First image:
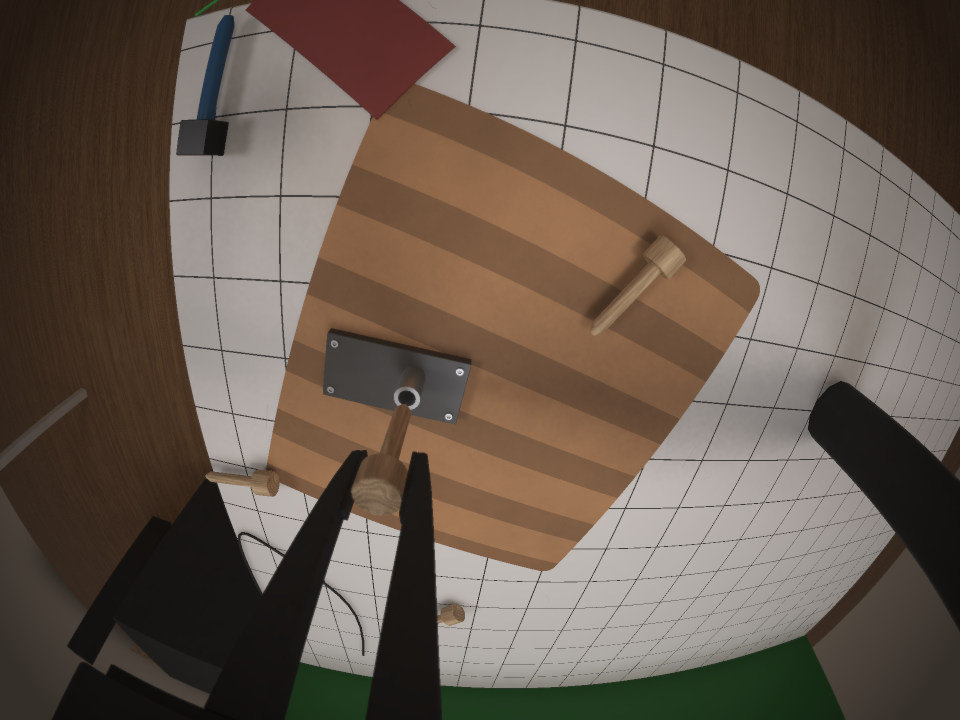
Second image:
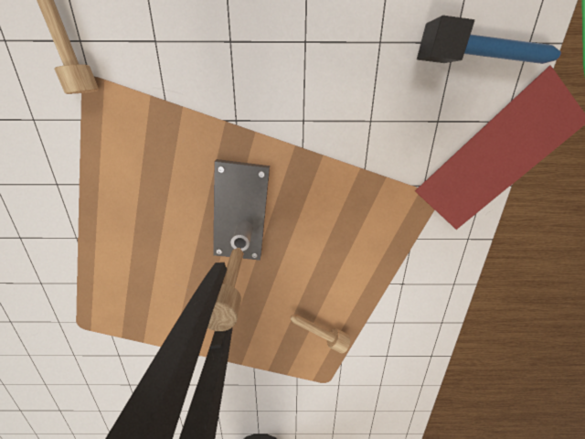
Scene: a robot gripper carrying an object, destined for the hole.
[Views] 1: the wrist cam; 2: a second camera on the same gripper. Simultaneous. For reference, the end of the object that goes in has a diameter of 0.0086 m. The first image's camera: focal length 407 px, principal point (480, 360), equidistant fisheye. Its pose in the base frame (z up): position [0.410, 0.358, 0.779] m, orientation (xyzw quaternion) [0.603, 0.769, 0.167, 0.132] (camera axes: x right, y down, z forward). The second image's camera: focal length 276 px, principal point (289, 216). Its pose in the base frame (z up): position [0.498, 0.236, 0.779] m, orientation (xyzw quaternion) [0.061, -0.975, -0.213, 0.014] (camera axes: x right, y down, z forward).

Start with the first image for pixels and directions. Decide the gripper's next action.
It's lined up and straight, so push it straight in.
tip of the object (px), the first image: (404, 407)
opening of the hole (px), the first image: (406, 398)
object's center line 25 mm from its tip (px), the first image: (395, 435)
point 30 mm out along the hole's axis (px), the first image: (396, 430)
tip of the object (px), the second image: (238, 249)
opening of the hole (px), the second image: (240, 243)
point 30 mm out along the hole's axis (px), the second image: (232, 266)
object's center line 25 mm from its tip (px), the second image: (232, 270)
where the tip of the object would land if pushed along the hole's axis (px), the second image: (240, 243)
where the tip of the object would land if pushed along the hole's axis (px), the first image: (407, 397)
